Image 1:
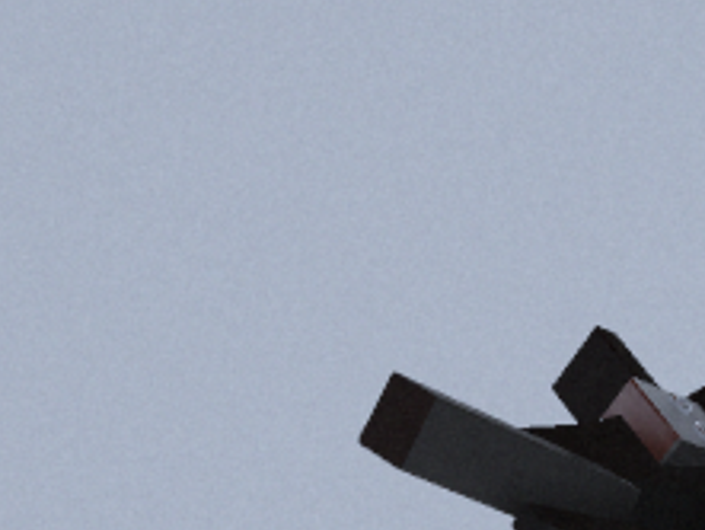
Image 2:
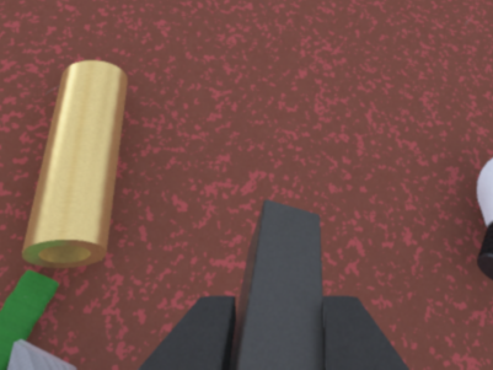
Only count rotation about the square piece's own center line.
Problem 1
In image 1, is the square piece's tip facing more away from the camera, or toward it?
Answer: Toward
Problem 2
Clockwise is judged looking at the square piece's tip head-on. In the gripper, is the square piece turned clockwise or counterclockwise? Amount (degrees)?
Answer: 17 deg counterclockwise
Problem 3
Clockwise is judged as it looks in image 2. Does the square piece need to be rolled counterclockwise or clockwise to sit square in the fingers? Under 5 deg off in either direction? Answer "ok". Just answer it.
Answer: Counterclockwise
